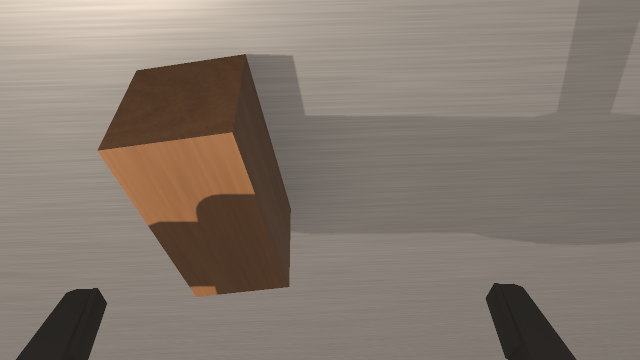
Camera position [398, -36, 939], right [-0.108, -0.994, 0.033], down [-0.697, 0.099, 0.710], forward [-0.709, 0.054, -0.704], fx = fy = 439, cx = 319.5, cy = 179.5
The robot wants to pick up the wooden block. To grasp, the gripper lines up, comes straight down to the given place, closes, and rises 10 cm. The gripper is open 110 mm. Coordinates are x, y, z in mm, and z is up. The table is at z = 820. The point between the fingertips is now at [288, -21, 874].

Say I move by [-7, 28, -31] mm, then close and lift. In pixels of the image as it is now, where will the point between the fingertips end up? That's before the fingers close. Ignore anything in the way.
[222, 230]

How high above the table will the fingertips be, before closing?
22 mm

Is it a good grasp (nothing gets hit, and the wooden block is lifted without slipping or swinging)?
Yes.

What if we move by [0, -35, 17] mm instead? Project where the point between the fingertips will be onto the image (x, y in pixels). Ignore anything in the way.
[436, 342]

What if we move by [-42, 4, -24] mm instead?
[304, 295]
